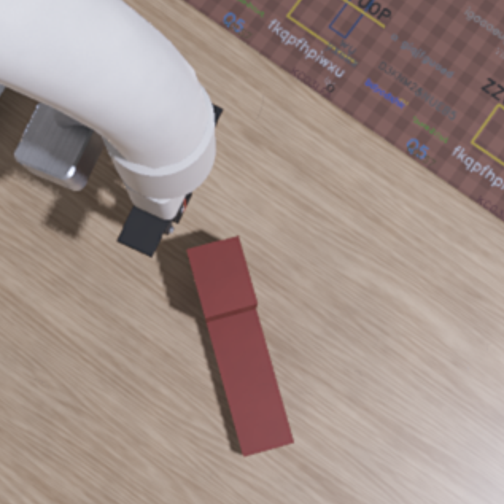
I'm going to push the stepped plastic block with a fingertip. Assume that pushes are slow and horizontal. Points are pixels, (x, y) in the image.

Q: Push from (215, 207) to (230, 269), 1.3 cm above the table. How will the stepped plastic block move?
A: It slides along with almost no turn.
